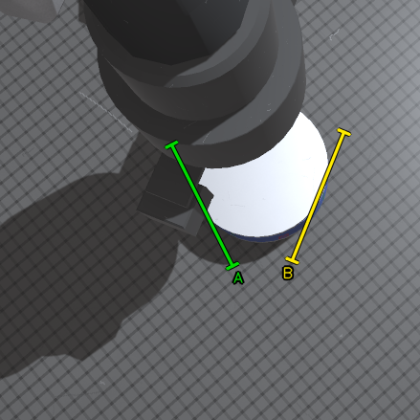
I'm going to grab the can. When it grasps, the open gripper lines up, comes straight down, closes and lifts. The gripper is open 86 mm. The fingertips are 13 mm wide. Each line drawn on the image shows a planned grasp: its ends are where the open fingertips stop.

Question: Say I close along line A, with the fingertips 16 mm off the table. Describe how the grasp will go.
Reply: A finger catches its edge, and pushes it aside.
